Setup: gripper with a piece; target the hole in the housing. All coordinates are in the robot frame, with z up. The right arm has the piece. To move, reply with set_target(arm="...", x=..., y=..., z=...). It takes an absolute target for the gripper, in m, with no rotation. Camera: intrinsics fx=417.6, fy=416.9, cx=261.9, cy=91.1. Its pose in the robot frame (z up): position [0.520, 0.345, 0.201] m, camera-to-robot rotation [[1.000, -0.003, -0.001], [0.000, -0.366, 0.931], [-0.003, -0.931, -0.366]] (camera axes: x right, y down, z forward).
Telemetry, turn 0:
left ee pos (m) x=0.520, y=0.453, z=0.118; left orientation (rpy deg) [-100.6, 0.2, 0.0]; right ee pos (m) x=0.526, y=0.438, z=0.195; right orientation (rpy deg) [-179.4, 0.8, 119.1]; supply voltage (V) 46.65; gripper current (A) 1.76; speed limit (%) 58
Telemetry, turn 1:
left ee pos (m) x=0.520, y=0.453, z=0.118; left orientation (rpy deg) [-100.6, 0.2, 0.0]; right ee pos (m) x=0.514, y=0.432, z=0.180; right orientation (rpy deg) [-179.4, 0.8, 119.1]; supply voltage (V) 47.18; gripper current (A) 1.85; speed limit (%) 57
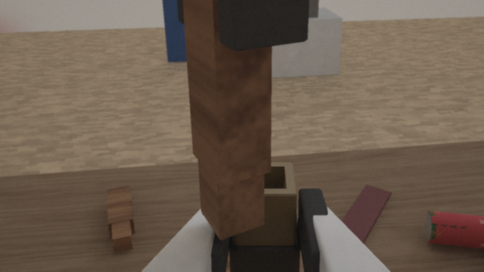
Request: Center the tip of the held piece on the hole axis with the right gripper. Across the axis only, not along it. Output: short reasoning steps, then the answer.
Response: Now at x=0.514, y=0.432, z=0.180
Move by x=0.008, y=0.020, z=0.000
x: 0.514 + 0.008 = 0.522
y: 0.432 + 0.020 = 0.452
z: 0.180 + 0.000 = 0.180
So: set_target(arm="right", x=0.522, y=0.452, z=0.180)
